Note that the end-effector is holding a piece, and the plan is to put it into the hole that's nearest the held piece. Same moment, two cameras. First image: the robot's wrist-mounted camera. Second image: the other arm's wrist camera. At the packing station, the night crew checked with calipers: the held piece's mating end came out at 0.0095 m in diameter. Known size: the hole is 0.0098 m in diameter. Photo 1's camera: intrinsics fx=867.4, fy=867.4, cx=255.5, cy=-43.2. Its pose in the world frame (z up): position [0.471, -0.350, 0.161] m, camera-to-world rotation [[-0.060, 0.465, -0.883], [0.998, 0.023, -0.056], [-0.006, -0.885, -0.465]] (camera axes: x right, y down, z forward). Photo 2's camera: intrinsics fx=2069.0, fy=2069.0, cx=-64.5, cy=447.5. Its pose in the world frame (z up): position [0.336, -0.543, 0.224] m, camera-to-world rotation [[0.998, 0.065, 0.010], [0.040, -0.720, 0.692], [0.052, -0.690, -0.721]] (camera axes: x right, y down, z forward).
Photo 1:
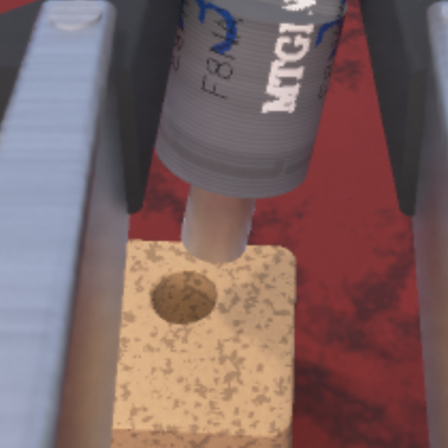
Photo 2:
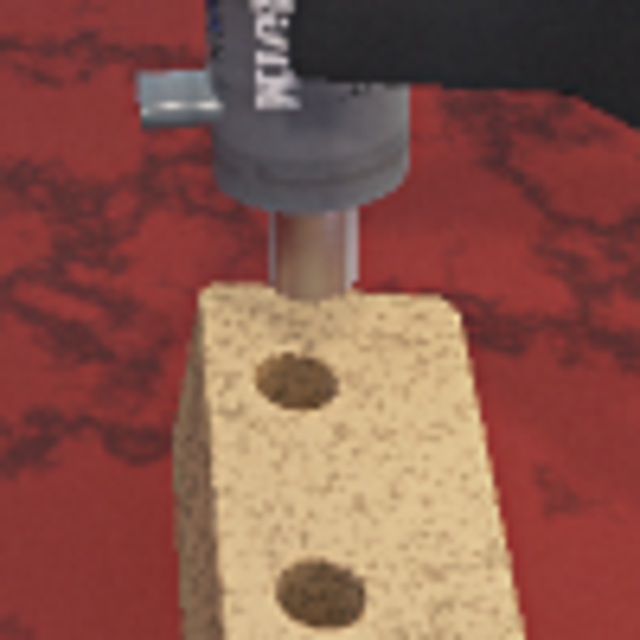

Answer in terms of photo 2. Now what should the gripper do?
Swing the piece's rear end 12.5 degrees right and 8.1 degrees toward the camera, pivoting on its bottom. Move the piece 0.9 mm right and 4.6 mm toward the camera. Then slide it straight in.
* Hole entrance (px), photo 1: [184, 295]
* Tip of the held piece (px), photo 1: [213, 242]
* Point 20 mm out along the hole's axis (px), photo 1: [178, 193]
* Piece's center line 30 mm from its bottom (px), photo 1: [252, 53]
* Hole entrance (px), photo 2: [295, 379]
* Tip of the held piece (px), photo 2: [311, 282]
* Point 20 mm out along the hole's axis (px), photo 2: [327, 250]
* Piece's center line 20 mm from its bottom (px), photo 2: [309, 125]
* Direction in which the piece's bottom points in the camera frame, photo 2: [0.12, 0.81, 0.57]
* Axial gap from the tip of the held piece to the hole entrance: 11.2 mm
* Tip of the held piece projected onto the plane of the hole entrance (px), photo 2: [294, 352]
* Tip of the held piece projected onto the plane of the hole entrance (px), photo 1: [215, 297]
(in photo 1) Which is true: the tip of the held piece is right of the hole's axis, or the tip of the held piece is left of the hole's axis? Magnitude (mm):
Right, 4.5 mm
